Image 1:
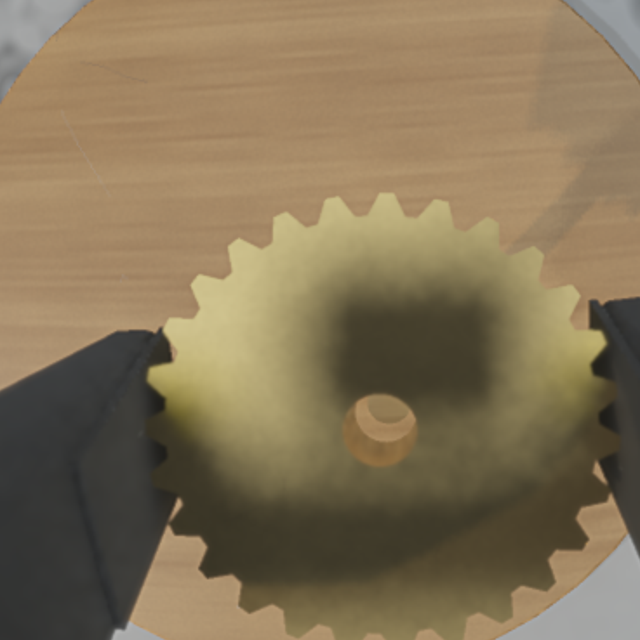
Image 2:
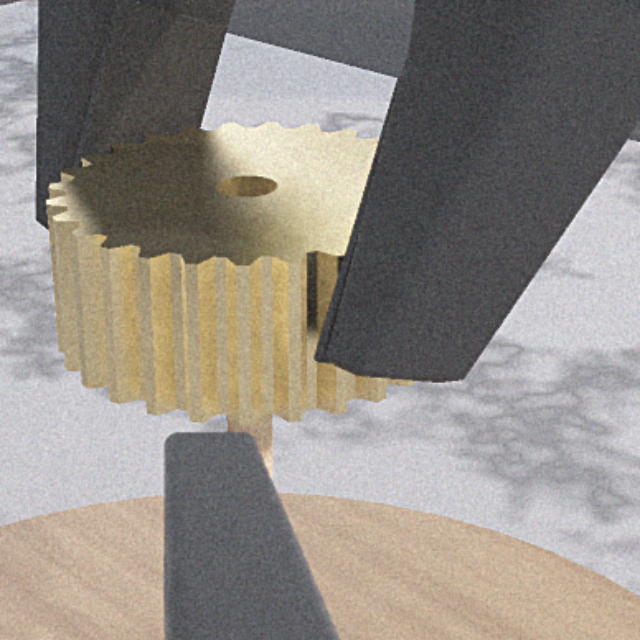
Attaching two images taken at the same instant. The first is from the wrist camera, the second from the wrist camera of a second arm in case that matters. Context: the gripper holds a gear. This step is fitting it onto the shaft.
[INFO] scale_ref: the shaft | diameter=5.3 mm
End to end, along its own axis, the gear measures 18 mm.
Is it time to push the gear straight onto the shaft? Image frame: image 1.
Yes. It's lined up and straight, so guide it straight on.
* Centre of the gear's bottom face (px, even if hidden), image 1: (386, 412)
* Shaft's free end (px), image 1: (389, 402)
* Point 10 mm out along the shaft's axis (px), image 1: (386, 410)
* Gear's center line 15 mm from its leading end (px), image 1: (381, 427)
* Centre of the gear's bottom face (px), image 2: (249, 333)
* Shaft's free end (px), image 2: (249, 415)
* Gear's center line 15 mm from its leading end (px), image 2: (247, 209)
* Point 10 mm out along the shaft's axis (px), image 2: (248, 338)
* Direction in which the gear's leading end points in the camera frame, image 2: [0.05, 0.87, 0.49]
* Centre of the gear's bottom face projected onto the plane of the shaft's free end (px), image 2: (251, 415)
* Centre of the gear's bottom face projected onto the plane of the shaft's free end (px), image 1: (388, 404)
